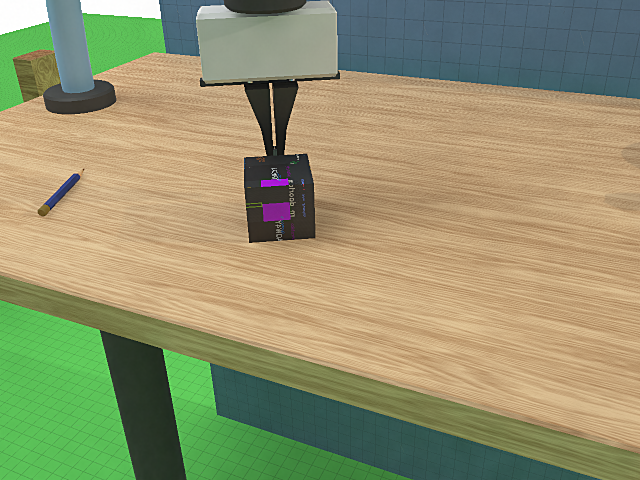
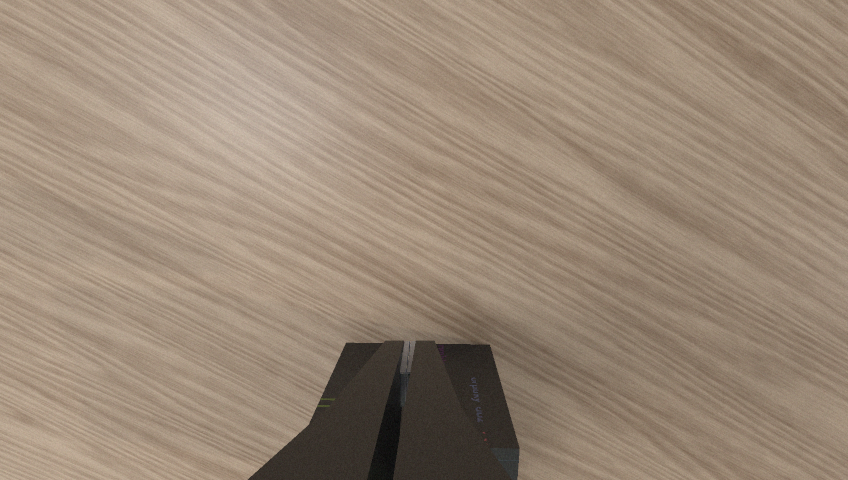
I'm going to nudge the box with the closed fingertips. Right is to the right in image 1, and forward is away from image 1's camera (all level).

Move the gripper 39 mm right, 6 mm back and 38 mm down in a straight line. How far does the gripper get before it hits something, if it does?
About 25 mm
